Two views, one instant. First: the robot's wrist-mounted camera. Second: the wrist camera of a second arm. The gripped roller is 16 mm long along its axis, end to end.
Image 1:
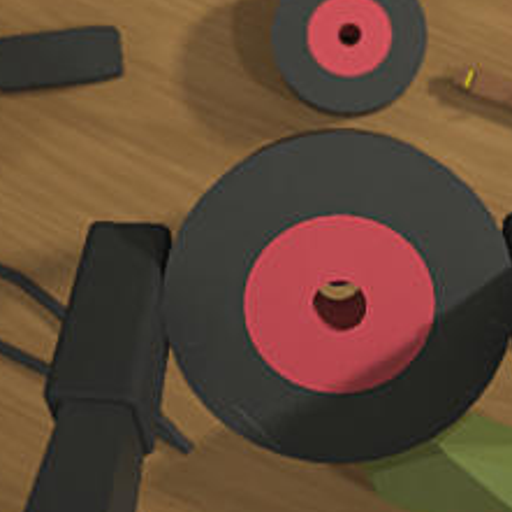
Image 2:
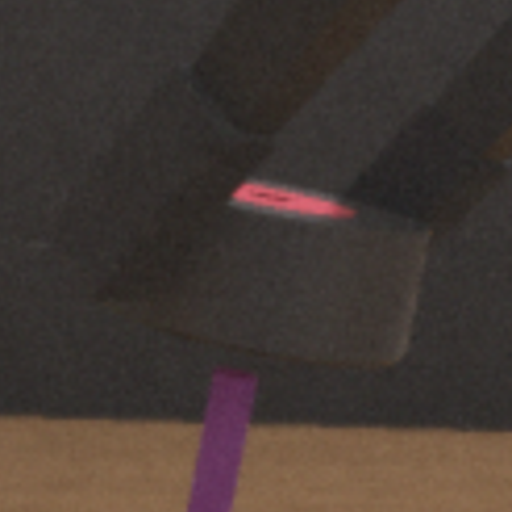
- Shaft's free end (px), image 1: (338, 267)
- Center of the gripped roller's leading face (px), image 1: (338, 276)
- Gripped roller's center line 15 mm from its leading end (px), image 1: (339, 303)
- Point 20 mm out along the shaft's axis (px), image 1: (339, 301)
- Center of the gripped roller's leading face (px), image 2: (245, 323)
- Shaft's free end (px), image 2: (236, 373)
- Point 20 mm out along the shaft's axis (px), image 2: (266, 217)
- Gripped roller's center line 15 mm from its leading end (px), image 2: (269, 205)
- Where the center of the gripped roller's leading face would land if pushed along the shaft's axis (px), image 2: (236, 373)
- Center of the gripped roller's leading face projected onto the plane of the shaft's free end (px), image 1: (338, 267)
